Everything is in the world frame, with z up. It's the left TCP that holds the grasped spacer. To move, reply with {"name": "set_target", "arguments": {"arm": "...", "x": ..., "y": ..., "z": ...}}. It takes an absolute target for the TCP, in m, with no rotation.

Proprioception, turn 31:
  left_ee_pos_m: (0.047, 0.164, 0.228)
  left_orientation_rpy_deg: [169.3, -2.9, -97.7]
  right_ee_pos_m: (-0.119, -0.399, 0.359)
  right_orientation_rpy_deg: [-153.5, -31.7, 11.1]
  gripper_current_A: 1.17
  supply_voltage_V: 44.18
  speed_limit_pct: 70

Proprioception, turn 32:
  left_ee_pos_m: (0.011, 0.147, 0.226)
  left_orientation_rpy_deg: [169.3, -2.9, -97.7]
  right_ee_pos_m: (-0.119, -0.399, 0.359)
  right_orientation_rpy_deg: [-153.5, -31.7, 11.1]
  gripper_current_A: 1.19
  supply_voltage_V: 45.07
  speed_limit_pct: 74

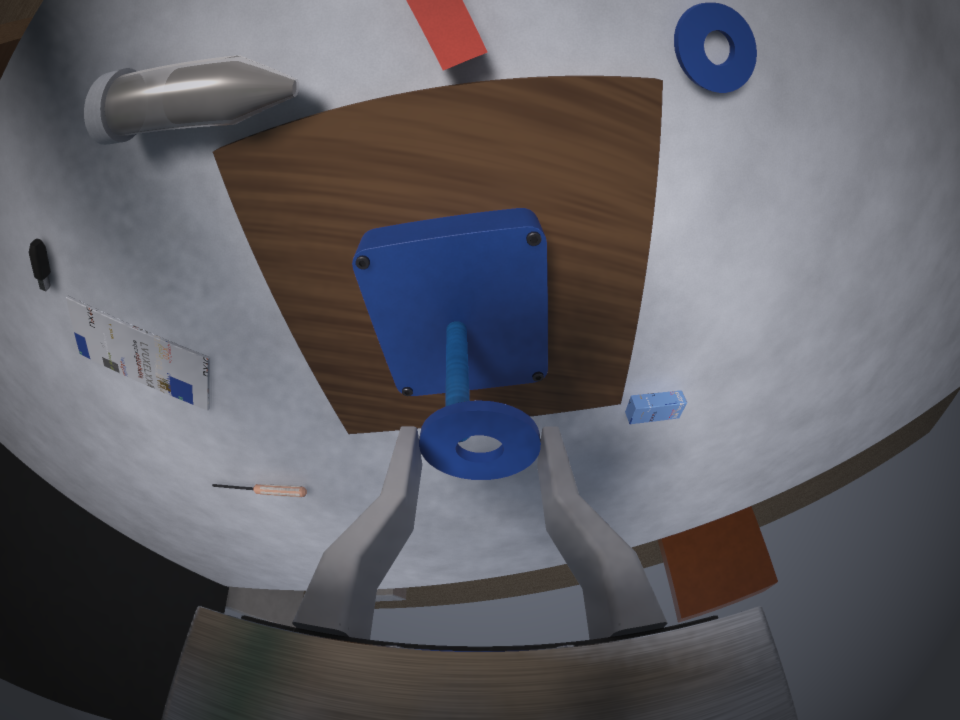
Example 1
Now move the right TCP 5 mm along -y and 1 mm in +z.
{"name": "set_target", "arguments": {"arm": "right", "x": -0.119, "y": -0.404, "z": 0.360}}
